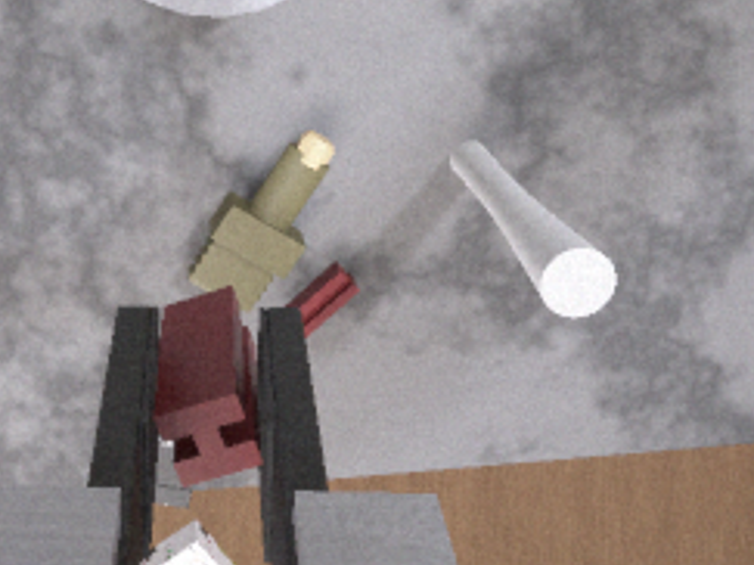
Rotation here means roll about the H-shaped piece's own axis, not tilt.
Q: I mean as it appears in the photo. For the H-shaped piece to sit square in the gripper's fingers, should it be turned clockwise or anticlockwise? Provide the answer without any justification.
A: clockwise
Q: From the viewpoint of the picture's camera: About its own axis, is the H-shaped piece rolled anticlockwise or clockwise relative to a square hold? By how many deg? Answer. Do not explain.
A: anticlockwise, 19.8 degrees
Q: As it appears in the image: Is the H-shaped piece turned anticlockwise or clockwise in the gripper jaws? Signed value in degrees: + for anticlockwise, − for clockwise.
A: 19.8
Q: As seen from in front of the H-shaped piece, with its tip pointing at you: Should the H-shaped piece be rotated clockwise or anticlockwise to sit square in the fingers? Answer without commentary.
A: anticlockwise
